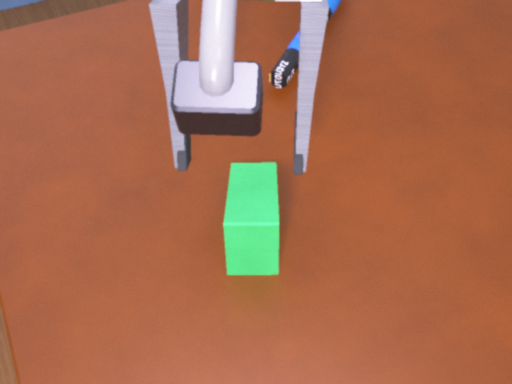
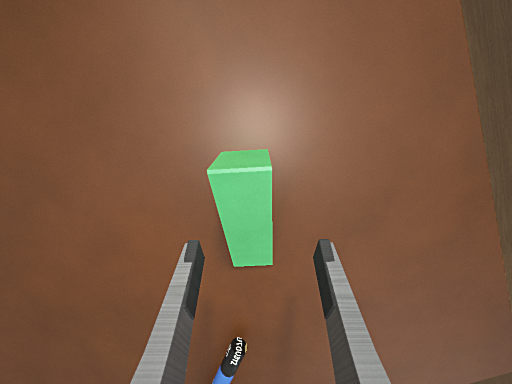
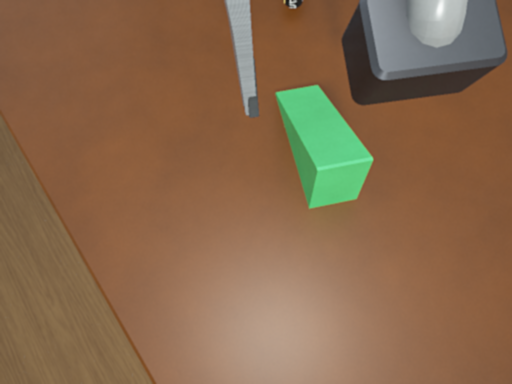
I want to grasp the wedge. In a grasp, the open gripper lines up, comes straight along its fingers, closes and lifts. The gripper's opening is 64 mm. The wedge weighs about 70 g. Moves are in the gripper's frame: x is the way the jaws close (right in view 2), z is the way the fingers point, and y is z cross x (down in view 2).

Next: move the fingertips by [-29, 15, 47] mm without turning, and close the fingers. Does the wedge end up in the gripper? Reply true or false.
false

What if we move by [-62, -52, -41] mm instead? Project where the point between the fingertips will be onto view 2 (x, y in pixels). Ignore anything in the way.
[37, 280]

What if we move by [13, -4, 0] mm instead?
[282, 244]

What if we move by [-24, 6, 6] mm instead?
[219, 245]

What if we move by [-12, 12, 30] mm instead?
[241, 220]

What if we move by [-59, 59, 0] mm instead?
[180, 290]

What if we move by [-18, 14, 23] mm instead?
[231, 229]

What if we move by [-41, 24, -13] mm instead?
[191, 289]
